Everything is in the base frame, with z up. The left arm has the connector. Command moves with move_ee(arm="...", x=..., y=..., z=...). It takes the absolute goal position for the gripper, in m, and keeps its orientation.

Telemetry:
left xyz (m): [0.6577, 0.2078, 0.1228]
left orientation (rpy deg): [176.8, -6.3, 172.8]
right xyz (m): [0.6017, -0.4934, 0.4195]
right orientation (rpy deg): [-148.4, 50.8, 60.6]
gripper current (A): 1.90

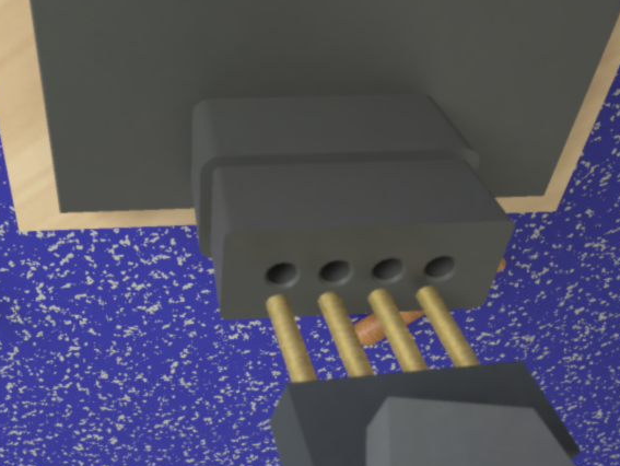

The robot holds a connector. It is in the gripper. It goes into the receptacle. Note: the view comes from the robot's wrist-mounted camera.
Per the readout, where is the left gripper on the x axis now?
0.6577 m
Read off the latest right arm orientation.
[-148.4, 50.8, 60.6]
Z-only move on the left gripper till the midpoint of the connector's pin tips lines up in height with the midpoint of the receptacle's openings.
move_ee(arm="left", x=0.6577, y=0.2078, z=0.1200)
